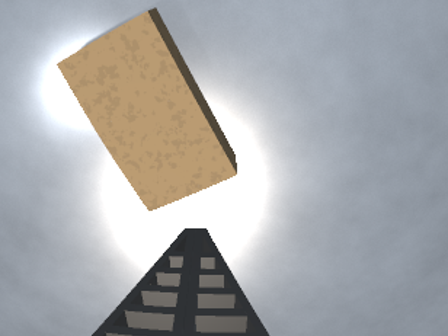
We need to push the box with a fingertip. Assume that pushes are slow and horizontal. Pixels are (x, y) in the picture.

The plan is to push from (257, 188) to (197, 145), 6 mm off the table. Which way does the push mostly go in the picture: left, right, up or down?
left

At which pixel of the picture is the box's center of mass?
(150, 113)

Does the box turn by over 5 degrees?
No.
